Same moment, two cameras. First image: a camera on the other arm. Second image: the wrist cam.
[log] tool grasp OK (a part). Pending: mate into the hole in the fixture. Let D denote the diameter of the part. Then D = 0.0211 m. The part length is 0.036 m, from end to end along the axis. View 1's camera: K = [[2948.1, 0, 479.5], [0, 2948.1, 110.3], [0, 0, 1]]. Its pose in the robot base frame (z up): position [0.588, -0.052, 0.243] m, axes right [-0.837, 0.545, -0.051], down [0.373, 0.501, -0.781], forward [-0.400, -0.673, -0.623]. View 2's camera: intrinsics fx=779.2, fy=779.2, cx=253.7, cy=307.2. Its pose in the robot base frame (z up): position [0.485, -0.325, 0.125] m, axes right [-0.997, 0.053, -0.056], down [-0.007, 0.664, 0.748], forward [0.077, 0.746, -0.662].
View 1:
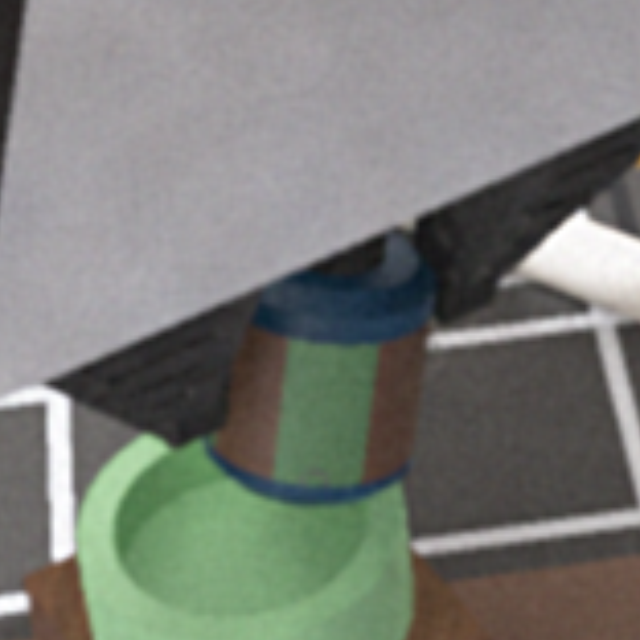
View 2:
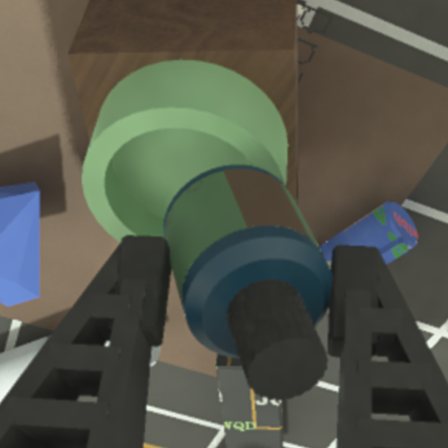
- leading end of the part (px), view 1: (305, 463)
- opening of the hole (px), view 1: (240, 519)
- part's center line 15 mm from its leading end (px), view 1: (321, 329)
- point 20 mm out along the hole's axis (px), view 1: (219, 374)
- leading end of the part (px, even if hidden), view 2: (227, 217)
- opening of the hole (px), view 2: (183, 194)
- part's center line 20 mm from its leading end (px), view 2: (257, 294)
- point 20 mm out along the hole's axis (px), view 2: (167, 284)
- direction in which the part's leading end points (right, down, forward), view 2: [-0.24, -0.62, 0.75]
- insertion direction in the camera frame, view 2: [0.06, -0.75, 0.66]
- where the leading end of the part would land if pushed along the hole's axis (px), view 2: (229, 199)
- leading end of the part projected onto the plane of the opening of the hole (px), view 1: (309, 494)

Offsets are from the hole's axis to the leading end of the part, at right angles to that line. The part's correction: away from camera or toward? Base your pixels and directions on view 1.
Toward the camera.

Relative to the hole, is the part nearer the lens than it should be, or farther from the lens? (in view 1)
Farther

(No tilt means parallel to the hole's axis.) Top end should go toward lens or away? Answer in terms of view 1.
toward

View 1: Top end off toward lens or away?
away

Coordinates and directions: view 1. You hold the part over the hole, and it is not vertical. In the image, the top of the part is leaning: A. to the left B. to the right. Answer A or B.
B

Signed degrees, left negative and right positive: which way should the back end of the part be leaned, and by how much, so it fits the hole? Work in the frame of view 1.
-12°

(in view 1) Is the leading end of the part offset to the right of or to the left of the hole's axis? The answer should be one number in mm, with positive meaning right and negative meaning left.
7.1

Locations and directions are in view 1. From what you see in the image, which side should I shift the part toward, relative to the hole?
The left
